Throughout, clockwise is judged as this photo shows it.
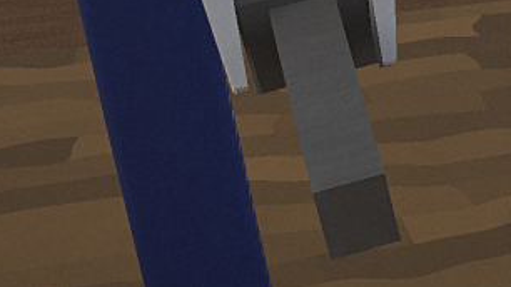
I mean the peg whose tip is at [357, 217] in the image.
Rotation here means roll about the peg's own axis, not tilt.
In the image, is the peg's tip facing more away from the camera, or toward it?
toward
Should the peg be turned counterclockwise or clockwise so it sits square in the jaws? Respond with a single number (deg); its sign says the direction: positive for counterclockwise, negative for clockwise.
-6
